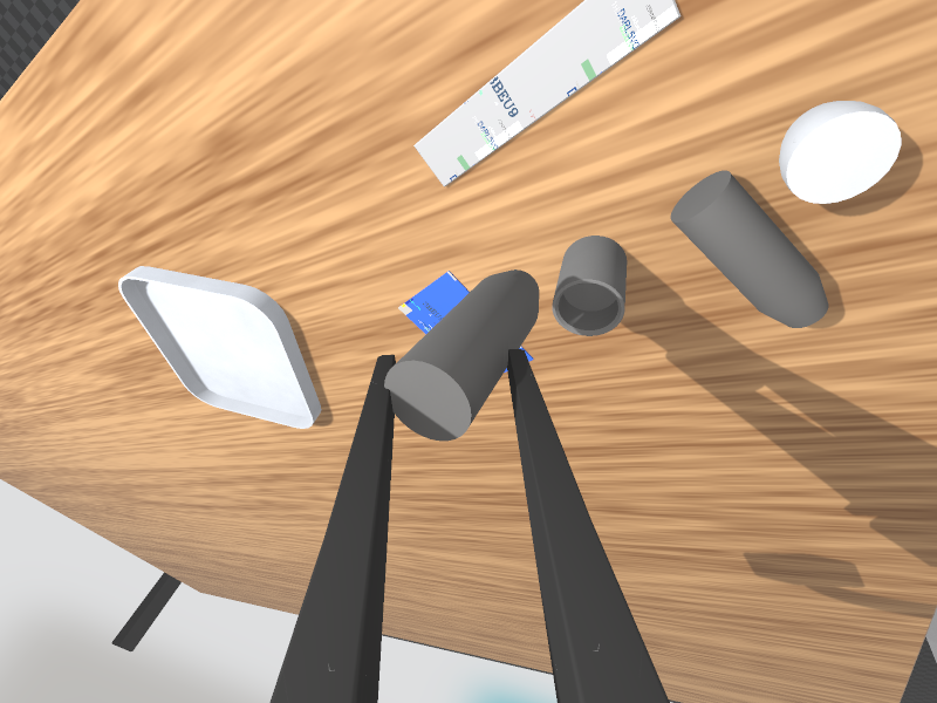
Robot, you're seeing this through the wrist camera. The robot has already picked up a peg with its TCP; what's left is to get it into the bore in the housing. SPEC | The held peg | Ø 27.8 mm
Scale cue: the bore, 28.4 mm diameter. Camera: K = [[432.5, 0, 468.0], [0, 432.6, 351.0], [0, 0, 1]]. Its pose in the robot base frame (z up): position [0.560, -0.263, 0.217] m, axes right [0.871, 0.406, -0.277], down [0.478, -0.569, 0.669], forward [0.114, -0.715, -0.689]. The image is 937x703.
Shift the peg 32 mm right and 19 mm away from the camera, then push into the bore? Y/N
No. Swing the peg's tail end 8° right and 10° away from the camera, pivoting on its leading end. Then make that move, and slide it straight in.
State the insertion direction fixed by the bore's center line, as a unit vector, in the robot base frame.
[0.00, 0.00, -1.00]
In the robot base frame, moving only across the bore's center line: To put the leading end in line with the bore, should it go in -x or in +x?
+x
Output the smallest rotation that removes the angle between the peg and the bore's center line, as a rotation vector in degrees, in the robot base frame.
[6, 12, 0]
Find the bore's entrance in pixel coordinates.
x=587, y=309
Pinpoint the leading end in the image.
x=517, y=290
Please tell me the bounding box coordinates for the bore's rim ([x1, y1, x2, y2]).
[558, 285, 618, 332]
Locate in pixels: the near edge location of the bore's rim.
x=594, y=286
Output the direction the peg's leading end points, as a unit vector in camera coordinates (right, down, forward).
[0.40, -0.49, 0.77]
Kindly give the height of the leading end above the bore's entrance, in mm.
23 mm
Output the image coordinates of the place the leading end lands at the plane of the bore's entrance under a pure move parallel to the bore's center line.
x=527, y=263
